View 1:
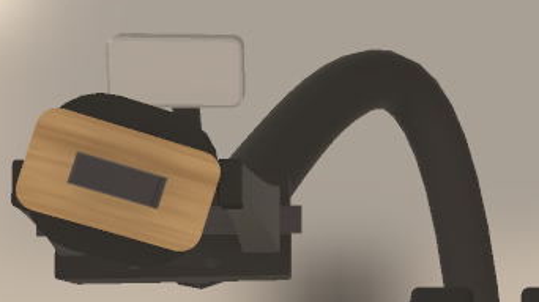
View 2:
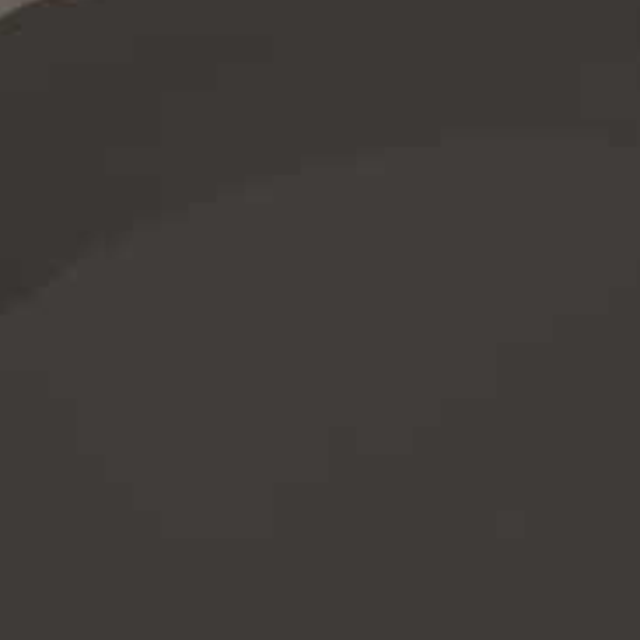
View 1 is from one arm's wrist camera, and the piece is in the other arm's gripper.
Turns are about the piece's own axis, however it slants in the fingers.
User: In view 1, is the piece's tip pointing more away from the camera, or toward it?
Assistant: Toward

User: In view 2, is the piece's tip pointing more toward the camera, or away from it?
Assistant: Away

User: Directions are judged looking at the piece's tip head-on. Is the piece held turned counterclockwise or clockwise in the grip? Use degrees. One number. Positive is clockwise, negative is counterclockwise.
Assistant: 17.6
